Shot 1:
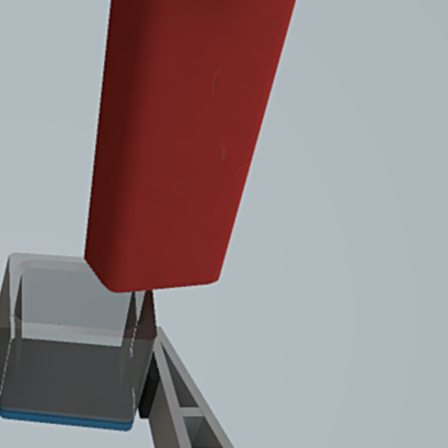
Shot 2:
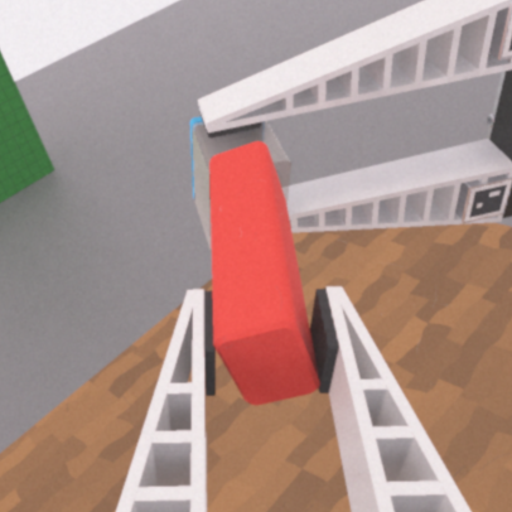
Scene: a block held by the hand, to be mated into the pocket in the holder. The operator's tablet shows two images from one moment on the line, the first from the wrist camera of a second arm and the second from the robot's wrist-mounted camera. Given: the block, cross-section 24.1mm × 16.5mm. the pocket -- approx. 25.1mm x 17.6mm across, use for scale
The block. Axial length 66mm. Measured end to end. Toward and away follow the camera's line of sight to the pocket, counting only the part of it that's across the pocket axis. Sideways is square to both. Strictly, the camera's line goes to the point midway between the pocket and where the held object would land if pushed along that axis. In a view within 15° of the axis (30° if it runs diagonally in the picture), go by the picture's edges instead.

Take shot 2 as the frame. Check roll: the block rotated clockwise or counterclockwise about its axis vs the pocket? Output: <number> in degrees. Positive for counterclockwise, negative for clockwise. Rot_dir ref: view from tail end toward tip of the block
20
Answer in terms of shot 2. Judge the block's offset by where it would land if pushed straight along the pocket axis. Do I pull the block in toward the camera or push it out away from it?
Push it out away from the camera, 13.9 mm.
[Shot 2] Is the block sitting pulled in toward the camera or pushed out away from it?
Pulled in toward the camera, 13.9 mm.
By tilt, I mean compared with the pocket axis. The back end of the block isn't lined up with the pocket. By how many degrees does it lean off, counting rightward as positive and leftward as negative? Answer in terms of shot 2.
-10°
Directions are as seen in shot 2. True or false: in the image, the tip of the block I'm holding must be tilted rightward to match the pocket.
False
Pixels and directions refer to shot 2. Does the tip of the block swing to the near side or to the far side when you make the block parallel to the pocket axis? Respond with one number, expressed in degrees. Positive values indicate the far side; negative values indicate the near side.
-4
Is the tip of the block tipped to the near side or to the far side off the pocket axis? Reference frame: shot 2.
far side
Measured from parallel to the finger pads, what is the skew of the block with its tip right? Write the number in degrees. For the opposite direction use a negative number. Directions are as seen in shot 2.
0
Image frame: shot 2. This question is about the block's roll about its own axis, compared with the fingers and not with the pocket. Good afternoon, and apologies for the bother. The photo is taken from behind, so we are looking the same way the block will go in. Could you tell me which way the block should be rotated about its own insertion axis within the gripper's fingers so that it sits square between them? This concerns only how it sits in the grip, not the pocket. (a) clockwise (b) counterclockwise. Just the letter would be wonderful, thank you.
a
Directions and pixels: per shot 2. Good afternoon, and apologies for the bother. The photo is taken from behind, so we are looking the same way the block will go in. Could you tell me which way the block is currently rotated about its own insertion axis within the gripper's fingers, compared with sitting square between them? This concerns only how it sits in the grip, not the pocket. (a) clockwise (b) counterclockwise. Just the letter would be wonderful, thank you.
b
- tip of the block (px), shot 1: (148, 270)
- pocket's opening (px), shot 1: (76, 292)
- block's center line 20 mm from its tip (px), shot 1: (166, 173)
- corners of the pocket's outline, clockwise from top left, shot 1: (22, 262), (135, 270), (138, 326), (12, 315)
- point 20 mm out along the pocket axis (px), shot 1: (84, 210)
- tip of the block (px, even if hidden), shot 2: (248, 181)
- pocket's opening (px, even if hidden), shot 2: (249, 209)
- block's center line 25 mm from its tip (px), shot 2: (254, 238)
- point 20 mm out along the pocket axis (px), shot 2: (266, 251)
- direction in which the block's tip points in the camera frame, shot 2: [-0.02, -0.69, 0.72]
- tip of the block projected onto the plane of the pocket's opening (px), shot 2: (244, 171)
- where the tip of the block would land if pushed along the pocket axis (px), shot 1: (144, 291)
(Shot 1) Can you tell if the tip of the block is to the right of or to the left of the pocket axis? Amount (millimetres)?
13.8 mm right
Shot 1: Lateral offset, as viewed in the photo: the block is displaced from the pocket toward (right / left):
Right
